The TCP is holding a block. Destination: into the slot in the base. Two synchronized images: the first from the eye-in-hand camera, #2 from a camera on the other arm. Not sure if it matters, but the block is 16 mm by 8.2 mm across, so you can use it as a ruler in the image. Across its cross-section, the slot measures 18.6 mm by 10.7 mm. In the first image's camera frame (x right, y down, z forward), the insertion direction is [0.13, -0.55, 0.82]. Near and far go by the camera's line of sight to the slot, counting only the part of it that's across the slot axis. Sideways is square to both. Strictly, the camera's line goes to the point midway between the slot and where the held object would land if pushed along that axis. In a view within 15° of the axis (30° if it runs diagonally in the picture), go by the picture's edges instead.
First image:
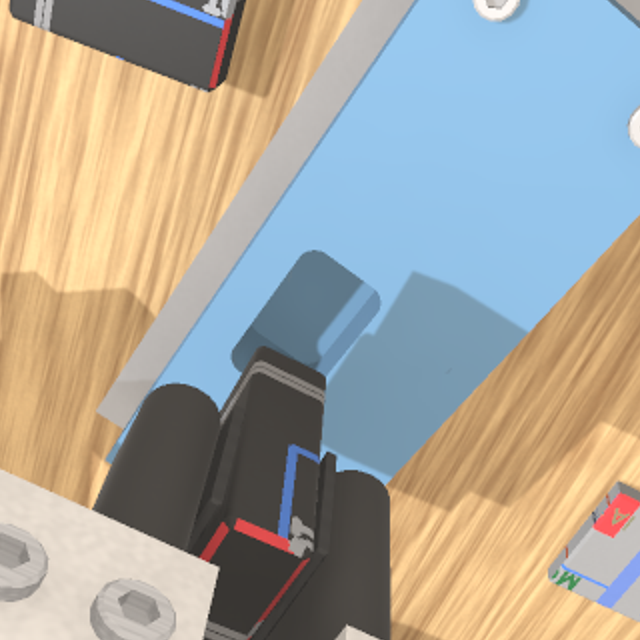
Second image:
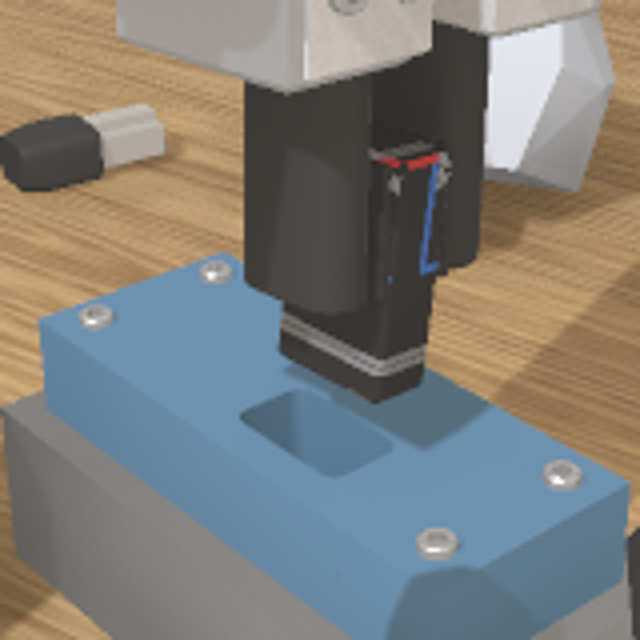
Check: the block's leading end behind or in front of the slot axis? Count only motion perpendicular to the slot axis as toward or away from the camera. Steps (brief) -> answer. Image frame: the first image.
The first image: tip at (261, 411), slot at (303, 331)
The second image: tip at (348, 372), slot at (316, 431)
Let g be the gap along the axis, d the offset away from the first image's camera, and s the offset to the right in the first image
s ≈ -1.1 mm
In the first image it looks 9.7 mm out along the axis: 0.45 g + 0.89 d + 0.01 s = 9.7
In the second image it looks 6.6 mm out along the axis: 0.84 g - 0.32 d + 0.43 s = 6.6
Solving: g = 10.5 mm, d = 5.6 mm
Final answer: behind
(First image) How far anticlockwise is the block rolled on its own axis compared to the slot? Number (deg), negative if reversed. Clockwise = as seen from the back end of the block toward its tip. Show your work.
Across its tip, its midline runs from (234, 398) to (289, 423)
Matched to the slot, that would run from (235, 395) to (287, 425)
So it's rolled about 6° anticlockwise
Final answer: +6
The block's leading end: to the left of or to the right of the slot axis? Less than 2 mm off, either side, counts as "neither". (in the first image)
neither
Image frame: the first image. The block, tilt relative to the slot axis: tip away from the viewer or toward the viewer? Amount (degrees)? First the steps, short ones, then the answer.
Tip at (261, 411)
20 mm back along its center line: (241, 532)
If it were straight, that would be at (218, 517)
The difference has a component of 6.7 px away from the viewer
At about 8.37 px/mm, that's 6.7 / 8.37 = 0.8 mm
Its back end leans asin(0.8 / 20) = 2° that way, so its tip points toward the viewer
Final answer: 2 deg toward
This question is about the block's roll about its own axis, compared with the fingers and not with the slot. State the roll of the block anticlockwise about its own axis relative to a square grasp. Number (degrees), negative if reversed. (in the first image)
0
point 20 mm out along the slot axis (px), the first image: (270, 417)
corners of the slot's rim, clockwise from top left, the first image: (310, 242), (388, 299), (298, 411), (224, 361)
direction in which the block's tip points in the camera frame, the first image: [0.03, -0.62, 0.78]
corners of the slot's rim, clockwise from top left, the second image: (232, 415), (302, 385), (402, 447), (331, 481)
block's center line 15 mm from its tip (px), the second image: (362, 250)
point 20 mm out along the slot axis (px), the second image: (314, 282)
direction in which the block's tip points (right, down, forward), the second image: [-0.11, 0.92, 0.37]
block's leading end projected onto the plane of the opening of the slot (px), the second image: (349, 450)
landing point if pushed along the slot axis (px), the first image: (279, 366)
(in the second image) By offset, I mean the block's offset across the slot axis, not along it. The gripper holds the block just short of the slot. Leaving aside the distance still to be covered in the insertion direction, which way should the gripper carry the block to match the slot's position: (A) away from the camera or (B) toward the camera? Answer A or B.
A
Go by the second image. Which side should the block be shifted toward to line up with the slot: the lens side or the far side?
the far side
